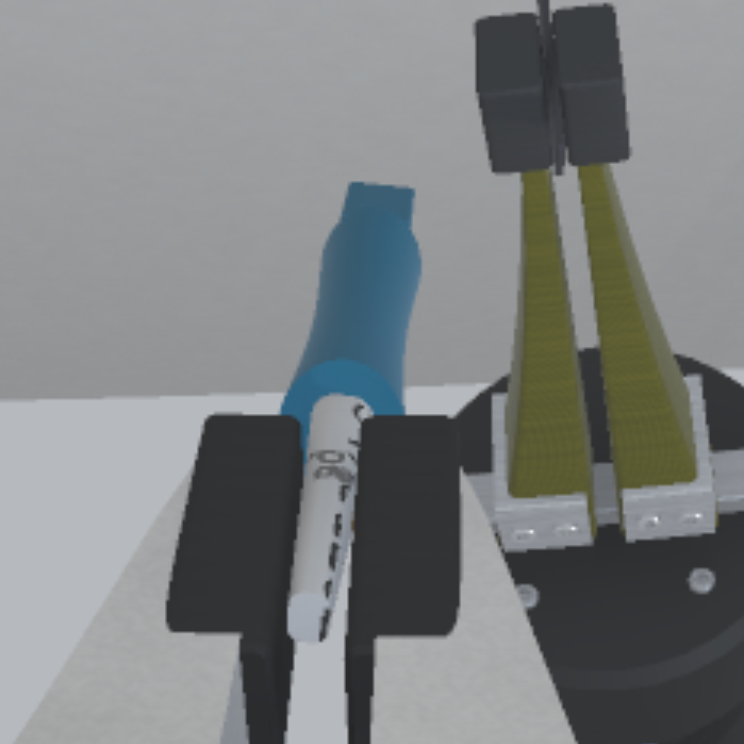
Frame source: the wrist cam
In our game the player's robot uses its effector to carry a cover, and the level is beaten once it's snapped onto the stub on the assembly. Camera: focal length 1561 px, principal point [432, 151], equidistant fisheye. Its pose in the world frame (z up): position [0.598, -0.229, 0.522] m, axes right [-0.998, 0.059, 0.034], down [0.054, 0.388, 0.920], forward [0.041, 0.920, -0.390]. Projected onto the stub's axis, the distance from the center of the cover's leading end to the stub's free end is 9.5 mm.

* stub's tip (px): [560, 161]
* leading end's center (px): [377, 230]
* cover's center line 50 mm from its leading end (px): [347, 397]
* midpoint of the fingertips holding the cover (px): [333, 480]
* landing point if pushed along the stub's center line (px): [379, 183]
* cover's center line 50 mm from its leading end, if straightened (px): [365, 541]

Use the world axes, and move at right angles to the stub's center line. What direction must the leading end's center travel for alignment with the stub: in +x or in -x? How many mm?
-x, 24 mm

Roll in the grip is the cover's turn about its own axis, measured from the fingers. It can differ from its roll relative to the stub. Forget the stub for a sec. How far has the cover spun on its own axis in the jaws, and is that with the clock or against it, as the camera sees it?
6 degrees with the clock

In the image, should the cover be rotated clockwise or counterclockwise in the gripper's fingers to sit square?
counterclockwise

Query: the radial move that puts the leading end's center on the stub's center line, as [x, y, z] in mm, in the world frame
[-23.8, -1.7, -1.0]

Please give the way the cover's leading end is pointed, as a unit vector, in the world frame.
[0.00, 0.78, -0.63]

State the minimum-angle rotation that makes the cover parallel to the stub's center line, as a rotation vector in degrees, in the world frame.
[-21, 0, 0]

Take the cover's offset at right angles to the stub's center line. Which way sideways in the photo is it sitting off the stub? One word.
left

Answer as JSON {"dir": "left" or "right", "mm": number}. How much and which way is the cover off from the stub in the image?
{"dir": "left", "mm": 24}

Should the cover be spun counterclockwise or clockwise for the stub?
Counterclockwise

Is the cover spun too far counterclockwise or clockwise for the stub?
Clockwise

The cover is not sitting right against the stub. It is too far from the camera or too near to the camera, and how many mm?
Too far from the camera, by 3 mm.

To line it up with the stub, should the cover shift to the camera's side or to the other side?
the camera's side

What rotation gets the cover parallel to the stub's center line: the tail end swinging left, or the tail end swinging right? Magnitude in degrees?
right, 1°

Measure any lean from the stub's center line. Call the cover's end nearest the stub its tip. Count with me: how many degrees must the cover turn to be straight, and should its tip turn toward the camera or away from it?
21 degrees, toward the camera.

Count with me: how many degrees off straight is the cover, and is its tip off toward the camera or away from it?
21 degrees, away from the camera.
